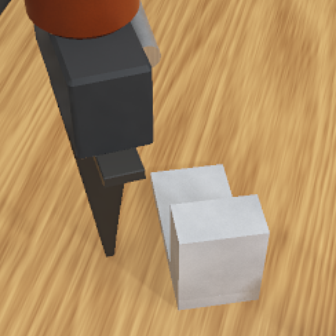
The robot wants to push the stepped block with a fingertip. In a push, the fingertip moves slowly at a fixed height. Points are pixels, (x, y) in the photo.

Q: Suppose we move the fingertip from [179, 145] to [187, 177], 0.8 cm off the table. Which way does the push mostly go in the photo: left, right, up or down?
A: down

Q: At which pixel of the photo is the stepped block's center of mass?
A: [210, 242]

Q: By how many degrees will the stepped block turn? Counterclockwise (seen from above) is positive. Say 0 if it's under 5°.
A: 0
